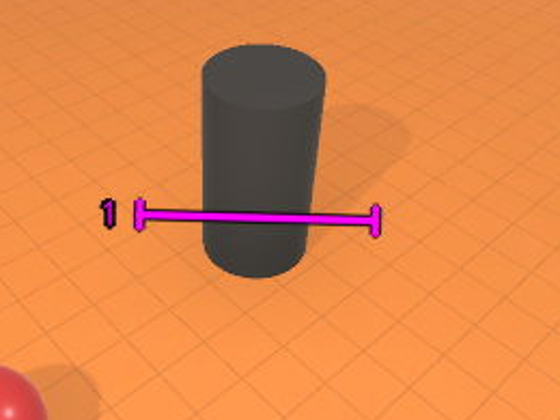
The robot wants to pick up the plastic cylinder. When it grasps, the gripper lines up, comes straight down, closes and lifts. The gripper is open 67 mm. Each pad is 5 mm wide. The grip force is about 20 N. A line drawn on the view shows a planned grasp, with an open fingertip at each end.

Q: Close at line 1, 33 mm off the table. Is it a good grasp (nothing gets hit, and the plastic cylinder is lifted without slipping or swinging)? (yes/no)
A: no
